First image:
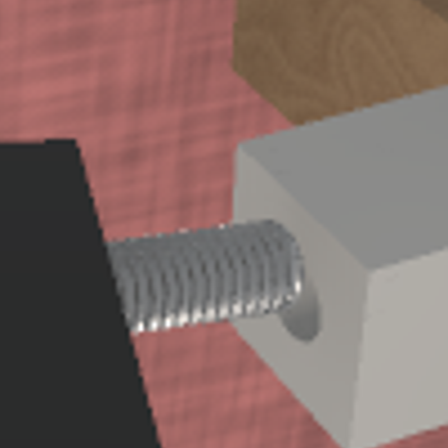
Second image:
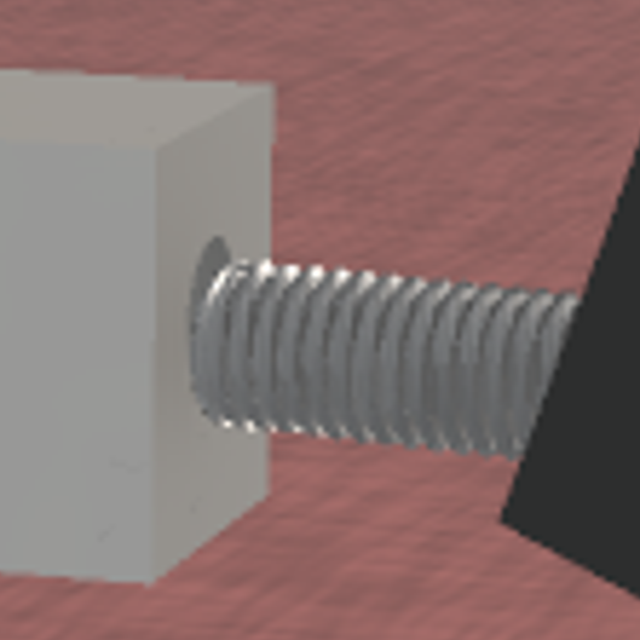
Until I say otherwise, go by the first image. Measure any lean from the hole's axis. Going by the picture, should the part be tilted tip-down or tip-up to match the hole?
tip-up
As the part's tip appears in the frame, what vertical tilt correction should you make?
Tip tilted up
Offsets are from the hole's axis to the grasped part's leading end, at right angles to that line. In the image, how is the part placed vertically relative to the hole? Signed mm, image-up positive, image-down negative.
+2.7 mm
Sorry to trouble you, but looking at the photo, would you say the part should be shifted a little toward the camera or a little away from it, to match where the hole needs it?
away
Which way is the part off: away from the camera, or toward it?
toward
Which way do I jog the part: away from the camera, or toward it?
away
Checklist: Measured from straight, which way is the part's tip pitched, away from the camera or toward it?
The tip is pitched 7° away from the camera.
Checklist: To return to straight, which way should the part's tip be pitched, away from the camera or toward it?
The tip should be pitched 7° toward the camera.
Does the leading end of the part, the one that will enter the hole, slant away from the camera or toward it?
away
